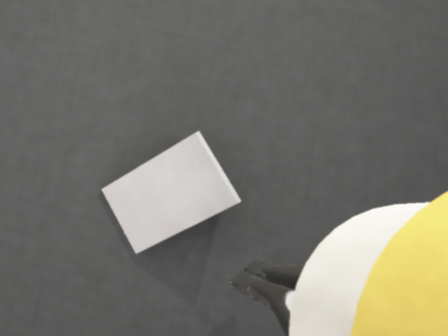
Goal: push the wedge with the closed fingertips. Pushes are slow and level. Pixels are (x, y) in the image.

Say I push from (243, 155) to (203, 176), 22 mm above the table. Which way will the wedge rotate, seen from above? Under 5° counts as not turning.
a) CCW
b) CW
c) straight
c
